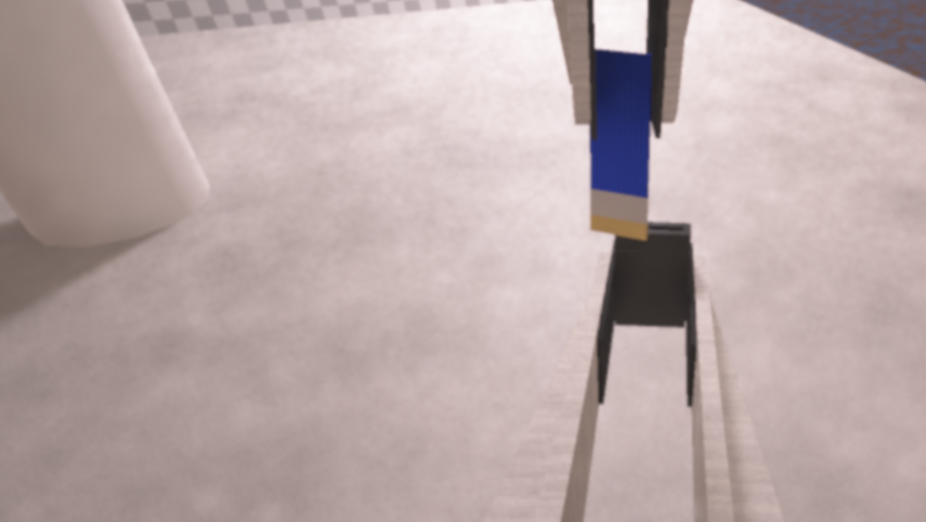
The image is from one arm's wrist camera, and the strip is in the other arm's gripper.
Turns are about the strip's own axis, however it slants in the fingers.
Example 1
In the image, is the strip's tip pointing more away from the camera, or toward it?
away

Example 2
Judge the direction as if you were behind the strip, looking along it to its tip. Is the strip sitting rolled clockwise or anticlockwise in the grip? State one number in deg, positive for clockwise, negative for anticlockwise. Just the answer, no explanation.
28
